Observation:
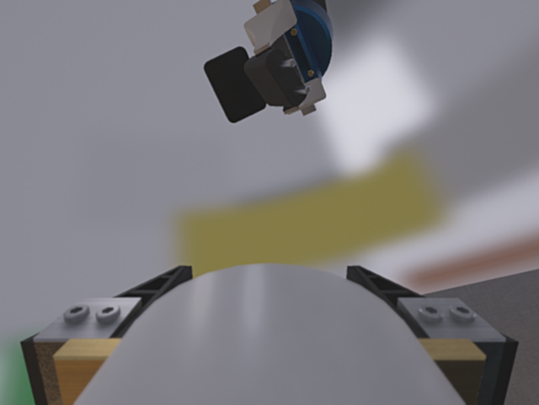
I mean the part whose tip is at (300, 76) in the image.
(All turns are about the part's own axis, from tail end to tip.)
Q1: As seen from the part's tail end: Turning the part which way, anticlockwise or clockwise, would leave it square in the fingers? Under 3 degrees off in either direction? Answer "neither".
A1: Anticlockwise
